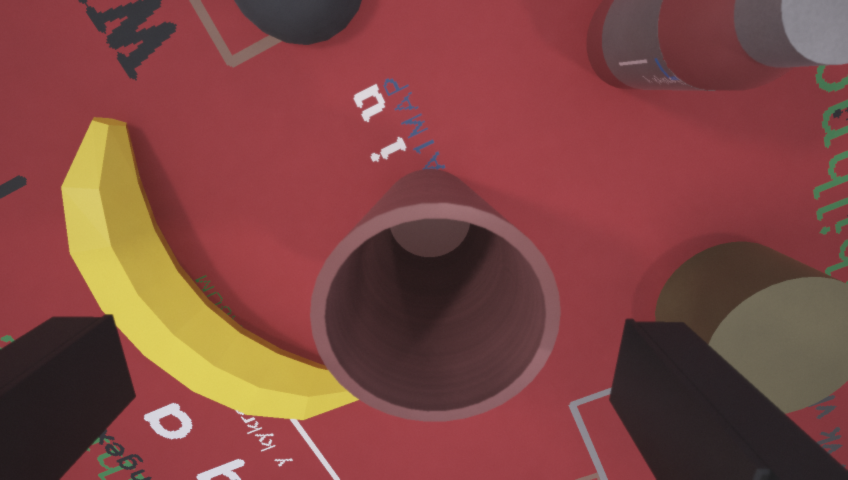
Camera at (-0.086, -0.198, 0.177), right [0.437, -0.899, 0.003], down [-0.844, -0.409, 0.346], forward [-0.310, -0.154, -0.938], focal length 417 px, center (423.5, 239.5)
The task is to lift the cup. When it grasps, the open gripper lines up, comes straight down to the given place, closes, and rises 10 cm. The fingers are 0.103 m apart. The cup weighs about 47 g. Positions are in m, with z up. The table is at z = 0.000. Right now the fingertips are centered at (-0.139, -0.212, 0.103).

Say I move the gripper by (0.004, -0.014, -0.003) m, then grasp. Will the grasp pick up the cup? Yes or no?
No

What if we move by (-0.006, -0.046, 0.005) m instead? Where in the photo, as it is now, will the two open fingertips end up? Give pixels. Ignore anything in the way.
(317, 466) and (783, 469)

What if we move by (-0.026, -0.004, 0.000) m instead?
(119, 447) and (565, 450)

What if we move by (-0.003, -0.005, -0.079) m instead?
(271, 244) and (534, 246)

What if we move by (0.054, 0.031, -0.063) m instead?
(202, 54) and (544, 59)

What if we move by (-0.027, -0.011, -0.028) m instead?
(206, 382) and (552, 384)
